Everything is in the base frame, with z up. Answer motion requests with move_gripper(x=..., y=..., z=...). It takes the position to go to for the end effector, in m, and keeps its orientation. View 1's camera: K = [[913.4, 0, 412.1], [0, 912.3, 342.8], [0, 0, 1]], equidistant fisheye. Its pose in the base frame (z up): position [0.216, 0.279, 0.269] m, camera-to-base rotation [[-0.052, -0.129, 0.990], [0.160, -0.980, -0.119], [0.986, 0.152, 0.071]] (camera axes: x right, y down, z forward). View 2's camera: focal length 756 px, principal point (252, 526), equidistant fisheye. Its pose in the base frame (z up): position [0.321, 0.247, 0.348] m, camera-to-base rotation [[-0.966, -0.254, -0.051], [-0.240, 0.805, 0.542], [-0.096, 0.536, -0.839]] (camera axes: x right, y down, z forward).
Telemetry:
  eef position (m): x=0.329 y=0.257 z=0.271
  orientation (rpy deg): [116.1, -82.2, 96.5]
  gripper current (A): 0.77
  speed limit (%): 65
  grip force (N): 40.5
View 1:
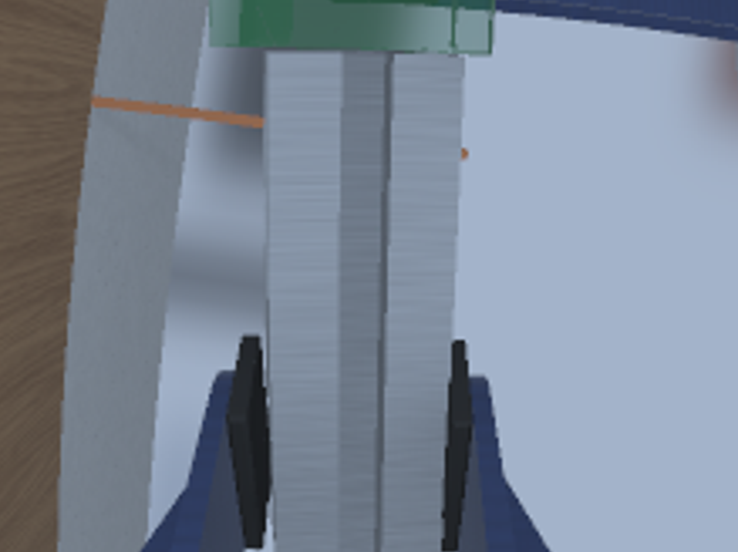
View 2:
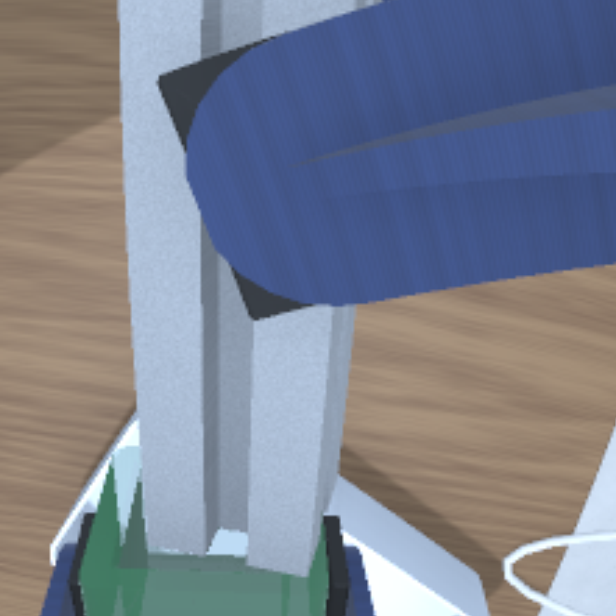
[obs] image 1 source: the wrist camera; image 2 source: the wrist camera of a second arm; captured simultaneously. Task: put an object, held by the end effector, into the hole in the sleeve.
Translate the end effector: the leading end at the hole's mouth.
move_gripper(x=0.334, y=0.258, z=0.271)
